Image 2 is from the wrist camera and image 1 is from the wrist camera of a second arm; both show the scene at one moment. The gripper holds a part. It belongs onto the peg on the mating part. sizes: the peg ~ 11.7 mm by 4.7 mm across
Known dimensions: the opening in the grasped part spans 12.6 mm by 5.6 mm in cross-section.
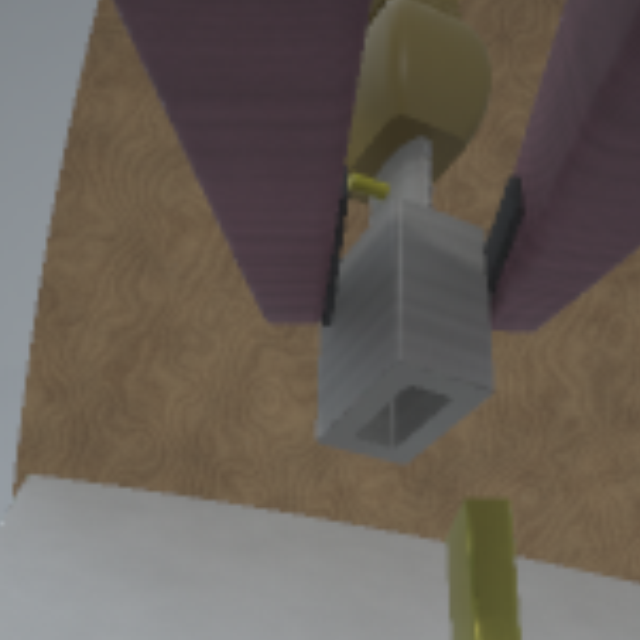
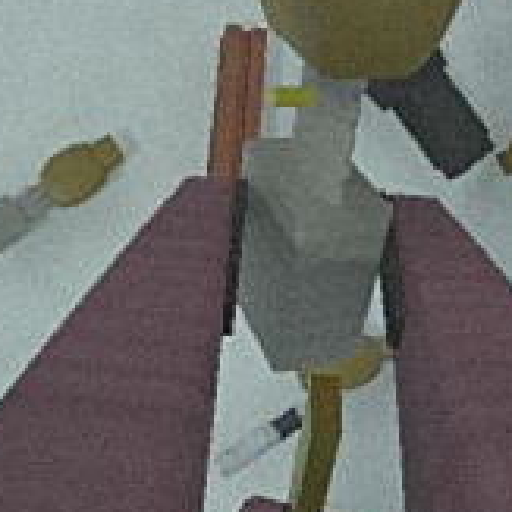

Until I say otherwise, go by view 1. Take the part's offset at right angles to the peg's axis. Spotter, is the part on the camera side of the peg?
No
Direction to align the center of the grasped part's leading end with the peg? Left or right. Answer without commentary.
Right
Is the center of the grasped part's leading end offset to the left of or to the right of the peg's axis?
Left
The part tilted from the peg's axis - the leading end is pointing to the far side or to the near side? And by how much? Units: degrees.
3° to the near side
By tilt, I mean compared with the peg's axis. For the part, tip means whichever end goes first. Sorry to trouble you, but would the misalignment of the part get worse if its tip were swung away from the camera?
No
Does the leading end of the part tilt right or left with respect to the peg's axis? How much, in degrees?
1° left
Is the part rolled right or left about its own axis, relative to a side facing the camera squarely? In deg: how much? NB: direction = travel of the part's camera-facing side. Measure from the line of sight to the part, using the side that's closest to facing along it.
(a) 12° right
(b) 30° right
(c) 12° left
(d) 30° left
b
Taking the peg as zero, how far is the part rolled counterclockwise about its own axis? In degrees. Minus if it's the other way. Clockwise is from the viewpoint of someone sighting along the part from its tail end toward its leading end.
22
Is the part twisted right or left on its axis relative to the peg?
Right
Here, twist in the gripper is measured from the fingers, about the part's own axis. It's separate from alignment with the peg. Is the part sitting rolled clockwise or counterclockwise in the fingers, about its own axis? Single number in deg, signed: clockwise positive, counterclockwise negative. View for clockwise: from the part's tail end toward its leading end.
-22
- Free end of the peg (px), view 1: [476, 520]
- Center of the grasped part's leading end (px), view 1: [401, 418]
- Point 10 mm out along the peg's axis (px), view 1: [471, 434]
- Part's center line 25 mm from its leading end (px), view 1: [400, 247]
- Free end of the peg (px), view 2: [326, 403]
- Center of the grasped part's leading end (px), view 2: [289, 319]
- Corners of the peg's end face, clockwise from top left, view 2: [310, 373], [340, 375], [343, 435], [310, 433]
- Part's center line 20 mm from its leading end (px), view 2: [311, 196]
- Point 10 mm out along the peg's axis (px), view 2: [336, 357]
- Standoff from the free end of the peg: 13 mm
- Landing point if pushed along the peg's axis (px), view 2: [280, 384]
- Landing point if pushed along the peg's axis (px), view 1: [406, 530]
